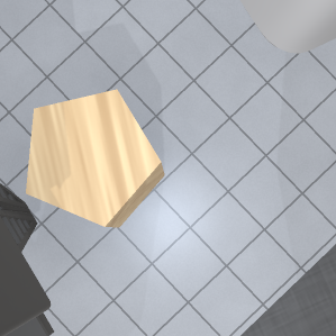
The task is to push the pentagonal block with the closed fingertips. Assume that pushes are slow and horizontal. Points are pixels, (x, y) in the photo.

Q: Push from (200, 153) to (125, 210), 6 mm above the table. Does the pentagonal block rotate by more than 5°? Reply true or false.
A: true
